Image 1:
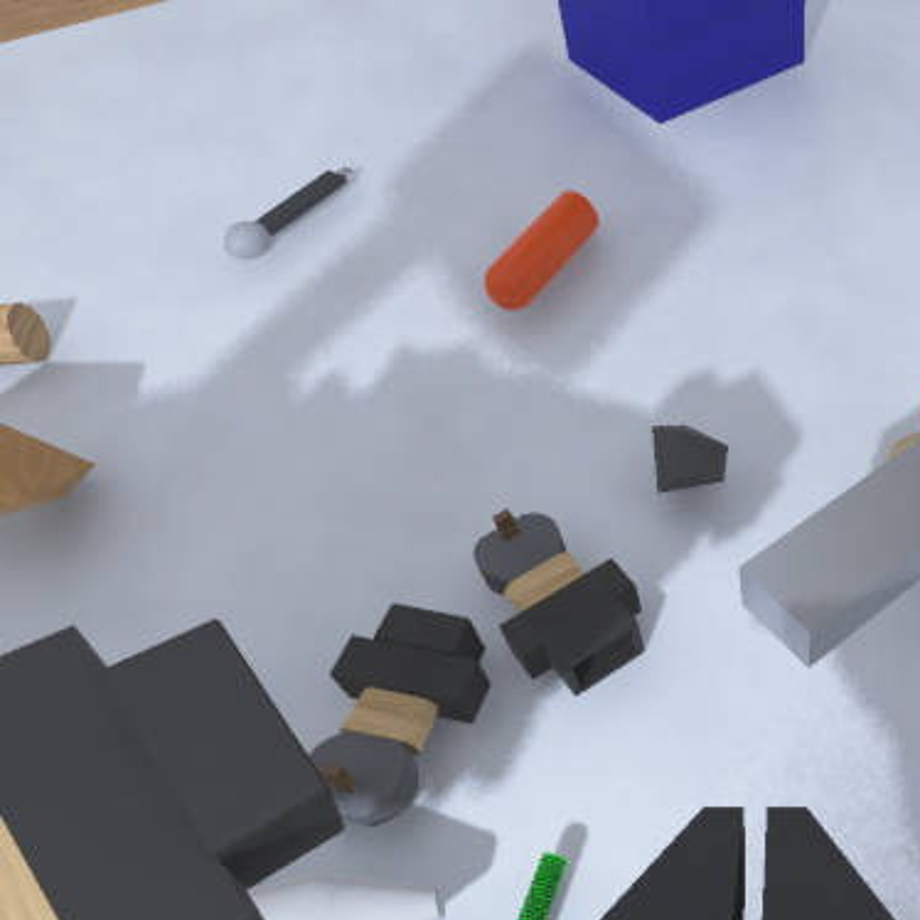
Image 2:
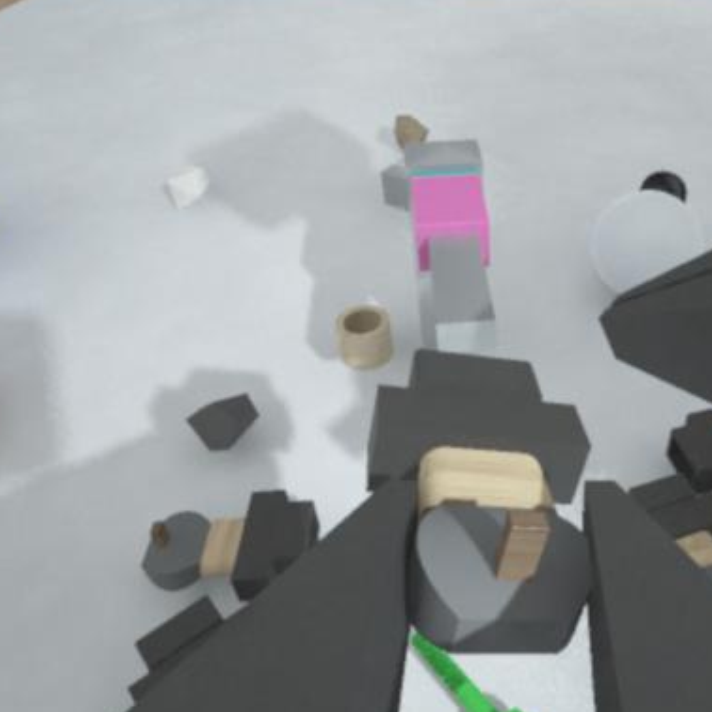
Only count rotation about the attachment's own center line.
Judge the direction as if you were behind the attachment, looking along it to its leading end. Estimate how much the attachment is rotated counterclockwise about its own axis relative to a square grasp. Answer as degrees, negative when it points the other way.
-14
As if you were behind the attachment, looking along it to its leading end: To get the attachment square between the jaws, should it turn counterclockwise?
Yes
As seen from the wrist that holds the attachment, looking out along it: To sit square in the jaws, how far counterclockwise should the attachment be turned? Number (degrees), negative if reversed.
+14
